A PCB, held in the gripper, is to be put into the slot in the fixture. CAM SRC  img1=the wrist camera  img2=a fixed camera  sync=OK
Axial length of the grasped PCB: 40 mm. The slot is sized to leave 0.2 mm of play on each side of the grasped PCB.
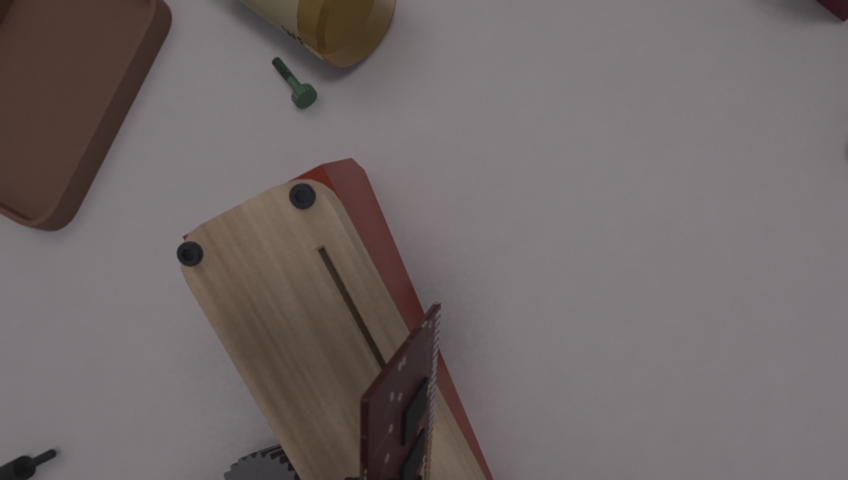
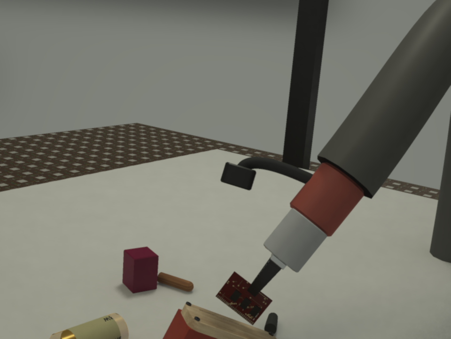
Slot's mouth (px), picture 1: (368, 339)
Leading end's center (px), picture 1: (431, 399)
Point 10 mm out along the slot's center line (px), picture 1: (361, 354)
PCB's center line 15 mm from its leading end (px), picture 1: (410, 436)
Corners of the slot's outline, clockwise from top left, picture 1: (317, 252), (323, 248), (416, 422), (410, 425)
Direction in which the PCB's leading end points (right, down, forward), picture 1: [0.34, -0.30, 0.89]
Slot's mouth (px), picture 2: (220, 317)
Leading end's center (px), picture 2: (234, 310)
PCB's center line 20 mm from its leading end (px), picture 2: (243, 298)
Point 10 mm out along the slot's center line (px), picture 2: (224, 309)
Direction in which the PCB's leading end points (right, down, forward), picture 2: [-0.53, 0.77, 0.36]
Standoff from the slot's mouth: 9 mm
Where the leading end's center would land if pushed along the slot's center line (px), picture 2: (230, 317)
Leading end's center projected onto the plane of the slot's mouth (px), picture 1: (433, 382)

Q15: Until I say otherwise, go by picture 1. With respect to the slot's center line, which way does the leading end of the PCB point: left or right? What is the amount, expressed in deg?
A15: 14° right

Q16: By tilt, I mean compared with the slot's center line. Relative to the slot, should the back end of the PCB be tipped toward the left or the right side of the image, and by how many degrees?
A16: Toward the right side, 14 degrees

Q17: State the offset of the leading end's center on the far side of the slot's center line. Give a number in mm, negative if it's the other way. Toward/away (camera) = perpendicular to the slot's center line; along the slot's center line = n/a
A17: 8

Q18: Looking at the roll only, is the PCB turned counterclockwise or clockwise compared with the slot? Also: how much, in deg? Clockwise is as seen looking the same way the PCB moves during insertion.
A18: 31° clockwise

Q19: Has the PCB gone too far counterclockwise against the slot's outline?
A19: No

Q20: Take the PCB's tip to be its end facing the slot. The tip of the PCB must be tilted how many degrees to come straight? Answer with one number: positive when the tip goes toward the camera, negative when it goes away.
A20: -11°

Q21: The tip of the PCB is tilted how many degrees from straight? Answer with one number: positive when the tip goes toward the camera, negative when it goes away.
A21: +11°
